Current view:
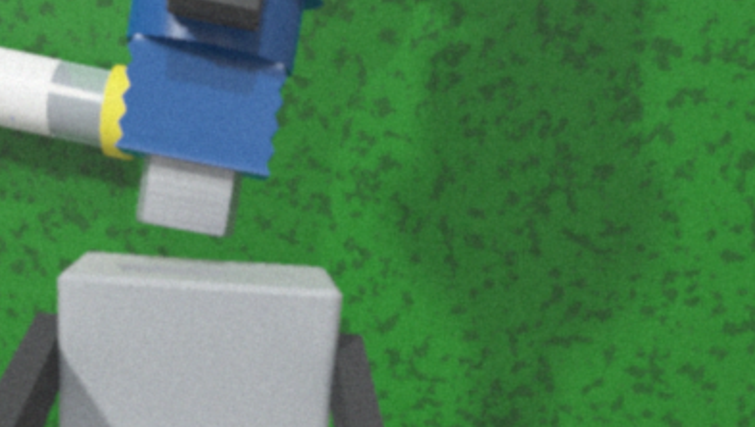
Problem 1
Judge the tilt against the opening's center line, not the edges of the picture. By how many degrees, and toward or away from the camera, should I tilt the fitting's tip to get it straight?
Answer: 7 degrees, away from the camera.

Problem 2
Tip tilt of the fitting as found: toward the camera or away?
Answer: As found, the tip is tilted 7° toward the camera.

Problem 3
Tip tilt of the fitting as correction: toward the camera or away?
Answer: As correction, the tip should be tilted 7° away from the camera.

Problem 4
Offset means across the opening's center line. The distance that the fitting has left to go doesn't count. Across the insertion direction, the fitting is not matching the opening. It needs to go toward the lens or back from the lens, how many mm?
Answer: Toward the lens, 5.8 mm.

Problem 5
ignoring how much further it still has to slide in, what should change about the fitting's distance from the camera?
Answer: make it closer

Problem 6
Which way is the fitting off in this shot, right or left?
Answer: It's off to the right.

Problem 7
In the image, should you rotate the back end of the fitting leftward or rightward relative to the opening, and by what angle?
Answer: Leftward, 7°
